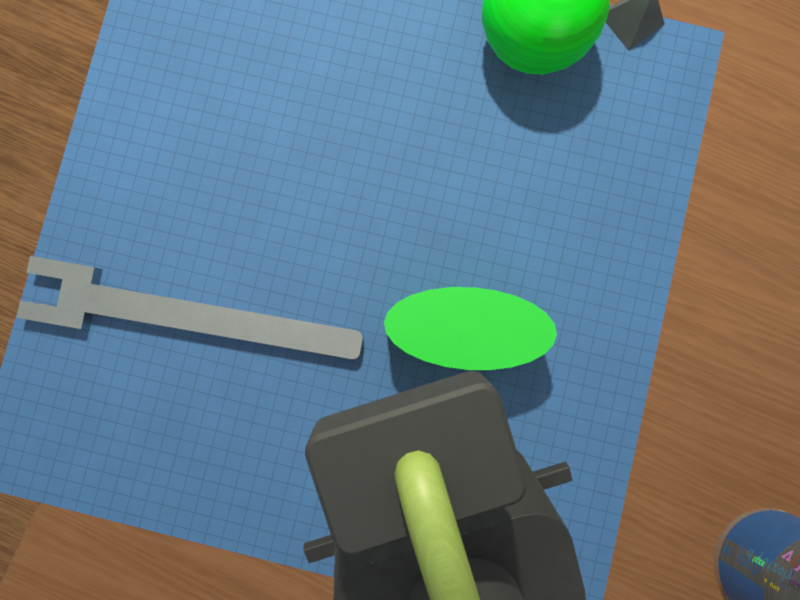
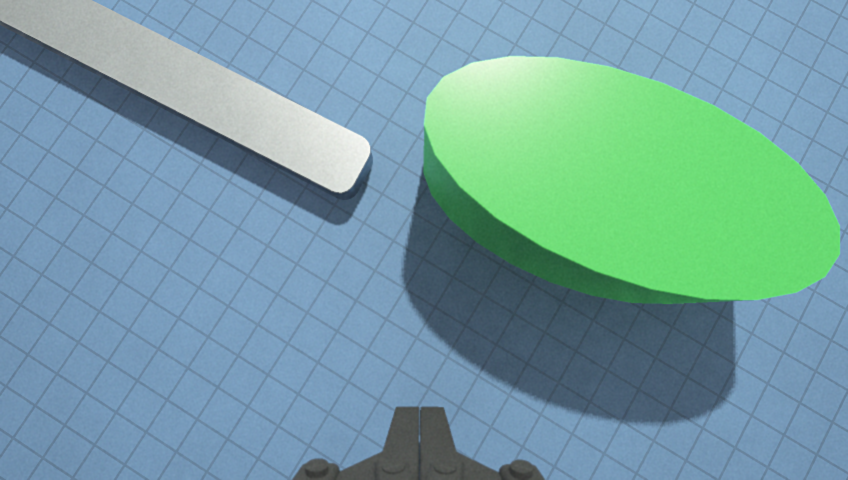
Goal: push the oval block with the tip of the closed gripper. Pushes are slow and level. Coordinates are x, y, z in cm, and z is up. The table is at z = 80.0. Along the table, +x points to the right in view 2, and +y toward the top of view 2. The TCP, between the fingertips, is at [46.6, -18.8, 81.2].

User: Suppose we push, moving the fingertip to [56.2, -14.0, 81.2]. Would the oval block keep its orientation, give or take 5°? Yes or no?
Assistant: No

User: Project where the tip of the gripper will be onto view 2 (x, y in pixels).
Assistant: [776, 249]

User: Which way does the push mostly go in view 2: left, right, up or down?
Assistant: right
